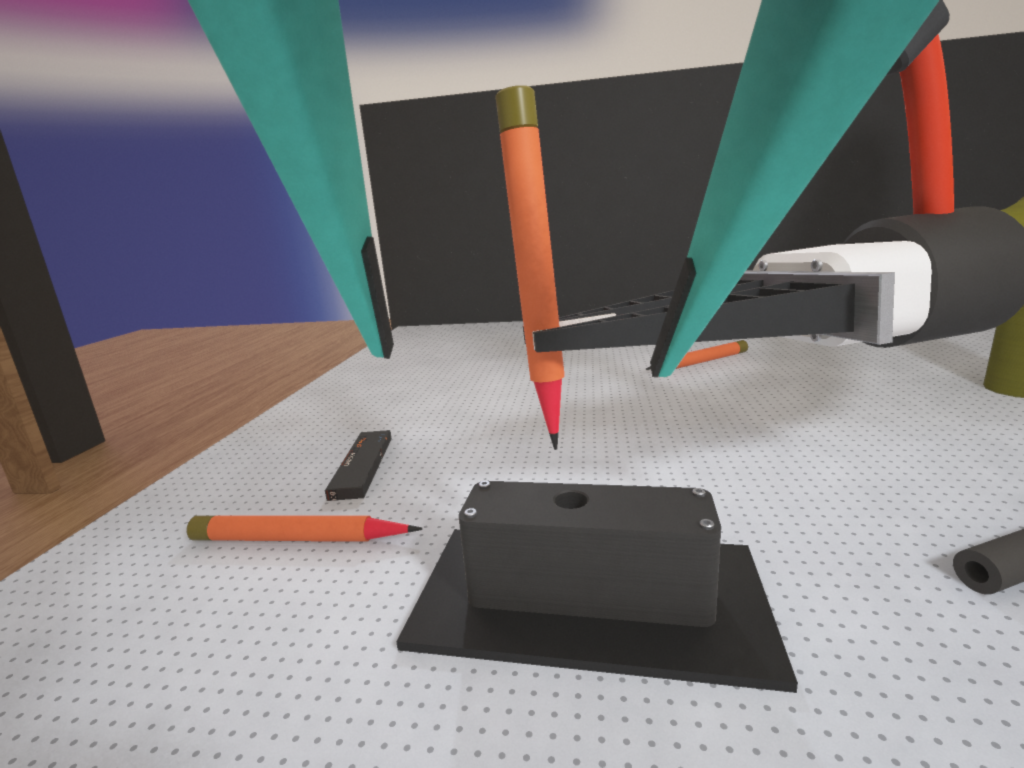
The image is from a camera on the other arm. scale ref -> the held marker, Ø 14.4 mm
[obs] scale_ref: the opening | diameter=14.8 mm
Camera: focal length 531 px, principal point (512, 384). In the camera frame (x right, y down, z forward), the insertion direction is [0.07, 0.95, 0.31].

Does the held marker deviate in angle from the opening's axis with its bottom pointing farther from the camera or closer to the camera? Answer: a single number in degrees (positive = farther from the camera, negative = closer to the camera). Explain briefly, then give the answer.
If it were straight, the held marker would be seen about 65° from end-on
It's seen about 69° from end-on
Its top leans 69 - 65 = 4° farther from the camera, so its bottom points closer to the camera
Answer: -4
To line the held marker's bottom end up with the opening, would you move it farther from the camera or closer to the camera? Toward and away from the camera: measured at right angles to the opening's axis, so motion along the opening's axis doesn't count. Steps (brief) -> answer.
Bottom at (555, 449), opening at (570, 499)
Gap along the axis ≈ 25.3 mm
Pushed straight in, it lands at (558, 501)
Its miss has a component of 1.8 px closer to the camera
Scale that way ≈ 1.18 px/mm
Offset = 1.8 / 1.18 = 1.5 mm
Answer: Farther
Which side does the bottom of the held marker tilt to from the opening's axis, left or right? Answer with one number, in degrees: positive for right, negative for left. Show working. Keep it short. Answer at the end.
Bottom at (555, 449)
50 mm back along its center line: (542, 334)
If it were straight, that would be at (549, 335)
The difference has a component of 7.6 px left
At about 2.49 px/mm, that's 7.6 / 2.49 = 3.1 mm
Its top leans asin(3.1 / 50) = 4° that way, so its bottom points right
Answer: 4
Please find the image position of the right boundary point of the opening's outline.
(587, 498)
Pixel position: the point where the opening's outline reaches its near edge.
(571, 507)
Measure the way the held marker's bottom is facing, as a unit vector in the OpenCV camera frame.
[0.13, 0.96, 0.23]
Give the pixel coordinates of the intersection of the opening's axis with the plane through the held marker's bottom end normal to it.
(568, 447)
